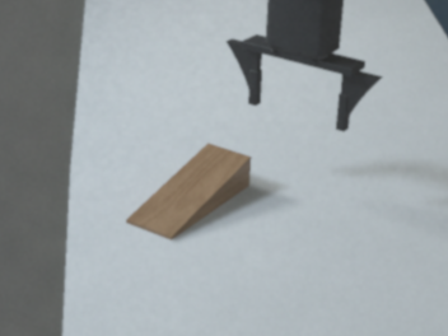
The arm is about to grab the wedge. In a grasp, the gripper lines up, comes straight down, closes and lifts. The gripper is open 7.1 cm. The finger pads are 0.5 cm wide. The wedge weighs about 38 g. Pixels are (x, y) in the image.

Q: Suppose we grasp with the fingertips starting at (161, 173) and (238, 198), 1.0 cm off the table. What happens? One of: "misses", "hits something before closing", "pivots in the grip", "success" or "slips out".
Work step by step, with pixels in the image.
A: Way in: clear.
The fingers overlap it by 0.8 cm from their tips.
Width at the pads: 4.0 cm
Once gripped, the pads press on it head-on.
Weight: about 38 g
Center of mass: (201, 186), 0.2 cm horizontally from the middle of where it's gripped
The pads can hold that.
Answer: success
